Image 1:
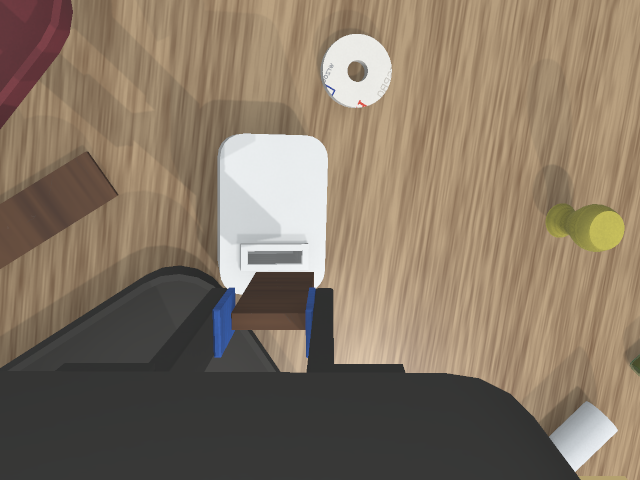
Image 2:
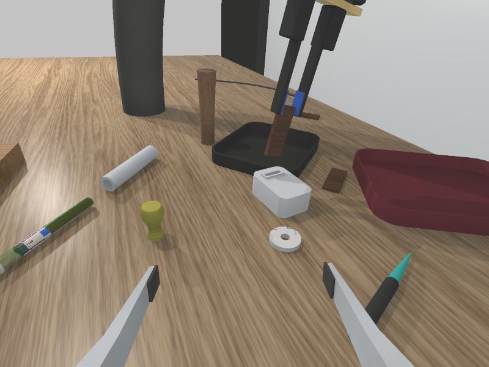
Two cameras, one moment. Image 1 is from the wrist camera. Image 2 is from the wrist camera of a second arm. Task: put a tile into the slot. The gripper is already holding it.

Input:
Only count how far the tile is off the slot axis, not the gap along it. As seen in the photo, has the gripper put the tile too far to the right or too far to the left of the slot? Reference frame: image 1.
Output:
It has put it too far to the right.
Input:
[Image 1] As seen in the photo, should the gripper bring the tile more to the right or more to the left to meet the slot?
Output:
It should bring it more to the left.
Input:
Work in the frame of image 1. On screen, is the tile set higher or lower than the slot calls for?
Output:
lower
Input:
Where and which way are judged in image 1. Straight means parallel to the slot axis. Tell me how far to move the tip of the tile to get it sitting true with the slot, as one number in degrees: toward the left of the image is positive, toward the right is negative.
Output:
13°
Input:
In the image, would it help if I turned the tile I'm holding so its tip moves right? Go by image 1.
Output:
No
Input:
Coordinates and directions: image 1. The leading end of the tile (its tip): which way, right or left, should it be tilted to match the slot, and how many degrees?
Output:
Left, 13°
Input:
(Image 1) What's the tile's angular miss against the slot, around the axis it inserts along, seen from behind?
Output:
2 degrees counterclockwise
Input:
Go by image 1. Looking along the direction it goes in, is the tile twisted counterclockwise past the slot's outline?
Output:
Yes.
